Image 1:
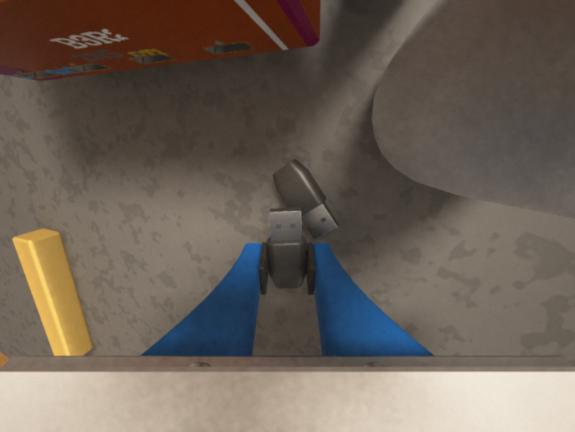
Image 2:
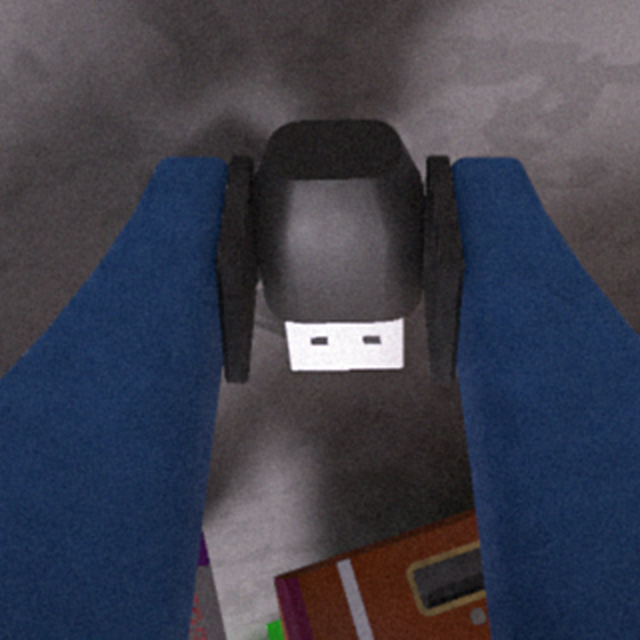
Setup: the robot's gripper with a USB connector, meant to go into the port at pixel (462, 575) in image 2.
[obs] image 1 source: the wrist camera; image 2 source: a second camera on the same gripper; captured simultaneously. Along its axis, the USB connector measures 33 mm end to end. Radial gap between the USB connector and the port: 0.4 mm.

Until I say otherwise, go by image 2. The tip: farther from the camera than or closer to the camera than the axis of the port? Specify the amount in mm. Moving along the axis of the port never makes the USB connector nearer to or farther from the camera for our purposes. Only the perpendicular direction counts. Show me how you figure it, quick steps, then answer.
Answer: Image 2: tip at (347, 350), port at (462, 575)
Image 1: tip at (285, 209), port at (229, 48)
Let g be the gap along the axis, d the offset away from image 2's camera, and s the offset to the right in image 2
s ≈ -15.7 mm
In image 2 it looks 17.7 mm out along the axis: 0.32 g + 0.94 d + 0.15 s = 17.7
In image 1 it looks 48.7 mm out along the axis: 0.96 g + 0.28 d + 0.02 s = 48.7
Solving: g = 49.8 mm, d = 4.4 mm
Answer: Farther, 4.4 mm
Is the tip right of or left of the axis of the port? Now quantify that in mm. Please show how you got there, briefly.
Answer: Tip at (347, 350), port at (462, 575)
Gap along the axis ≈ 49.9 mm
Pushed straight in, it lands at (351, 526)
Its miss has a component of 114.5 px left
Scale that way ≈ 7.32 px/mm
Offset = 114.5 / 7.32 = 15.6 mm
Answer: Left, 15.6 mm
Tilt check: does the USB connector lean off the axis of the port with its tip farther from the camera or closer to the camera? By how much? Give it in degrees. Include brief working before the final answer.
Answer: Tip at (347, 350)
30 mm back along its center line: (335, 167)
If it were straight, that would be at (344, 177)
The difference has a component of 9.1 px farther from the camera
At about 9.31 px/mm, that's 9.1 / 9.31 = 1.0 mm
Its rear end leans asin(1.0 / 30) = 2° that way, so its tip points closer to the camera
Answer: Closer, 2 degrees
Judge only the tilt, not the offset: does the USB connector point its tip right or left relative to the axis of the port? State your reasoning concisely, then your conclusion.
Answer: Tip at (347, 350)
30 mm back along its center line: (335, 167)
If it were straight, that would be at (344, 177)
The difference has a component of 10.3 px left
At about 11.54 px/mm, that's 10.3 / 11.54 = 0.9 mm
Its rear end leans asin(0.9 / 30) = 2° that way, so its tip points right
Answer: Right
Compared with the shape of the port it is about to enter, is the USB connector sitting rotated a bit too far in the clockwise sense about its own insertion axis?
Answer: Yes
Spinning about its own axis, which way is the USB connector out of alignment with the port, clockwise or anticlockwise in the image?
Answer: It's out clockwise.
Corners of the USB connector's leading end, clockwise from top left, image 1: (269, 208), (300, 207), (301, 210), (268, 212)
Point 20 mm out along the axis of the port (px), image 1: (234, 123)
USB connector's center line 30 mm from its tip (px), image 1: (288, 278)
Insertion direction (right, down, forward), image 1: [-0.02, -0.95, -0.31]
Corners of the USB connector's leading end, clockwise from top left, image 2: (292, 332), (403, 330), (405, 368), (290, 370)
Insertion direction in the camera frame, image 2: [0.02, 0.70, 0.71]
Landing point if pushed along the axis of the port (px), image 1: (282, 54)
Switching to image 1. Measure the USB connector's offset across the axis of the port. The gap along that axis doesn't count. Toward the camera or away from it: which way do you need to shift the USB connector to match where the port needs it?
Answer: Toward
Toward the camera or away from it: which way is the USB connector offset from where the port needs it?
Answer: Away
